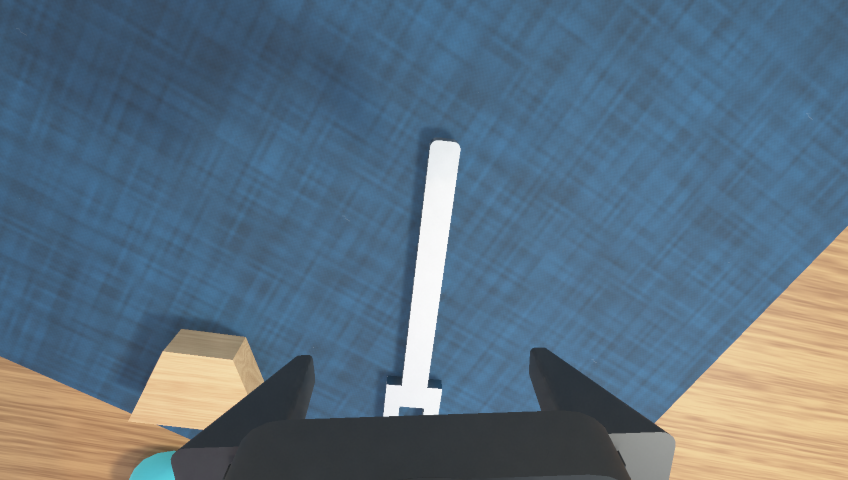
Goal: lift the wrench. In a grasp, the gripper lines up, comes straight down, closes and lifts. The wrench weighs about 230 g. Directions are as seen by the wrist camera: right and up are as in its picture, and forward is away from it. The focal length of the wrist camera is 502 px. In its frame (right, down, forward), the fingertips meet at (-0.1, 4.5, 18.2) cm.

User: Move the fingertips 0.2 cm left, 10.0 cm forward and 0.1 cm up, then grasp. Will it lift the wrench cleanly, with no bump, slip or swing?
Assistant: No
